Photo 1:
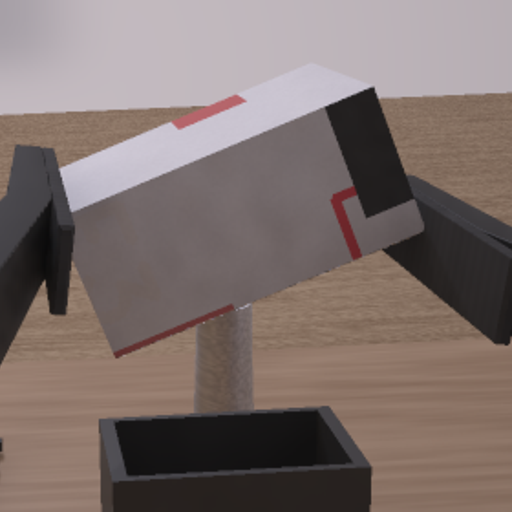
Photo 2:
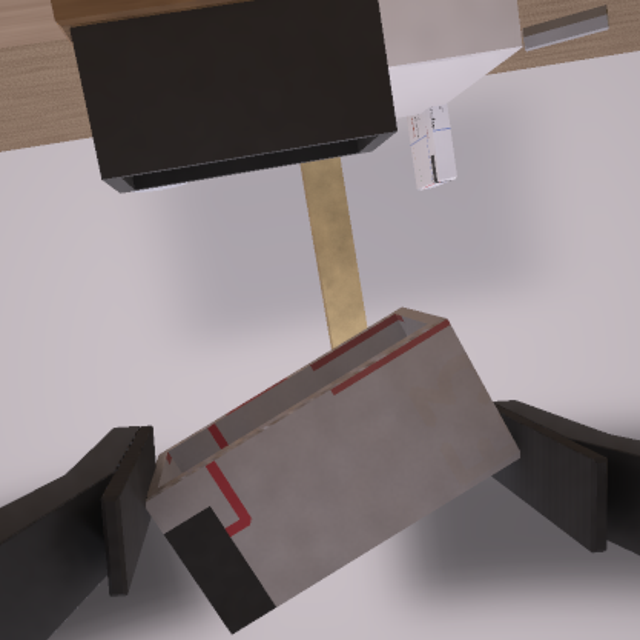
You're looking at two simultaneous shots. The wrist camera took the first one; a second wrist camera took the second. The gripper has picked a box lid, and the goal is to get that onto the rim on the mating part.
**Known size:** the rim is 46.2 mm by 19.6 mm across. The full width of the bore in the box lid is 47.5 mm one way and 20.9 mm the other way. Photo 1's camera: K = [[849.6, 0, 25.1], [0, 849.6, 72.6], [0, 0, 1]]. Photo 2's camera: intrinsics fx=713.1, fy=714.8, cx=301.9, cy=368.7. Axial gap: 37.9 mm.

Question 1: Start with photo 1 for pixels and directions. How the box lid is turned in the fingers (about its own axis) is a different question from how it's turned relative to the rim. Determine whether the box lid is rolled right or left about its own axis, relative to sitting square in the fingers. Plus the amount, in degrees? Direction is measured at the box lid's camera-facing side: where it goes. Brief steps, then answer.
Across its leading end, its midline runs from [105, 323] to [388, 206]
Square in the fingers, that would run from [105, 324] to [388, 206]
So it's rolled about 0°
=> 0°

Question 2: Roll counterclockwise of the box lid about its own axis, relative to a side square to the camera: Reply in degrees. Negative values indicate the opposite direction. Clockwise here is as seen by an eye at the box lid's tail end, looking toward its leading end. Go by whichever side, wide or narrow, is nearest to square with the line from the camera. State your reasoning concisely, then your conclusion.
Across its leading end, its midline runs from [105, 323] to [388, 206]
Square to the camera, that would run from [104, 315] to [396, 213]
So it's rolled about 7° counterclockwise
=> 7

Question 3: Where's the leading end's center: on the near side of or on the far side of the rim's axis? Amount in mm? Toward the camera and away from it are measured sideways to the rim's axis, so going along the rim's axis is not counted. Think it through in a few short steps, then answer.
Photo 1: leading end at [246, 265], rim at [227, 441]
Photo 2: leading end at [286, 393], rim at [249, 164]
Let g be the gap along the axis, d the offset away from photo 1's camera, and s the offset to the right in photo 1
s ≈ 3.2 mm
In photo 1 it looks 28.1 mm out along the axis: 0.84 g + 0.54 d - 0.01 s = 28.1
In photo 2 it looks 36.5 mm out along the axis: 0.99 g + 0.12 d - 0.04 s = 36.5
Solving: g = 37.8 mm, d = -6.7 mm
=> Near side, 6.7 mm

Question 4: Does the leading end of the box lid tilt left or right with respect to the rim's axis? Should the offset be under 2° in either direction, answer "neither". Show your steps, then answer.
Leading end at [246, 265]
20 mm back along its center line: [204, 161]
If it were straight, that would be at [247, 152]
The difference has a component of 42.2 px left
At about 6.12 px/mm, that's 42.2 / 6.12 = 6.9 mm
Its tail end leans asin(6.9 / 20) = 20° that way, so its leading end points right
=> Right

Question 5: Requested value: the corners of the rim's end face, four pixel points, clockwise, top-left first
[98, 418], [329, 405], [371, 466], [112, 481]

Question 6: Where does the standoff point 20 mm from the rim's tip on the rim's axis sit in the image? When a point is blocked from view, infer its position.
[227, 342]

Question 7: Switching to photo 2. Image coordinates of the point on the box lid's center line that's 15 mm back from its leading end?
[332, 467]

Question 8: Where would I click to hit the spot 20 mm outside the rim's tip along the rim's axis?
[271, 283]

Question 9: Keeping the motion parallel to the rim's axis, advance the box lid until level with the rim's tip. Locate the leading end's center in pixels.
[244, 158]

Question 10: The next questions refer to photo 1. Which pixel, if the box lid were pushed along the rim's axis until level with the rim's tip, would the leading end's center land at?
[245, 466]
